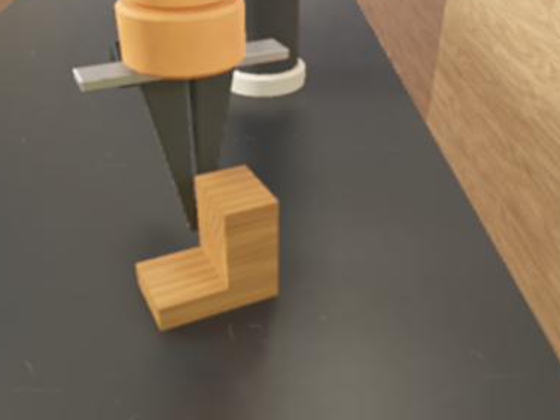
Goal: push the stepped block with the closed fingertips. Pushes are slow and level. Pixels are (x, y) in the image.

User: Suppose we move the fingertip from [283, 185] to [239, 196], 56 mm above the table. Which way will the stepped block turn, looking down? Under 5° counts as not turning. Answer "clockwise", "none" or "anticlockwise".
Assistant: anticlockwise

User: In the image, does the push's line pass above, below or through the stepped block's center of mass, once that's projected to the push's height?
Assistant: Above it

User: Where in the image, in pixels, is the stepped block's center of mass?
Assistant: [223, 248]
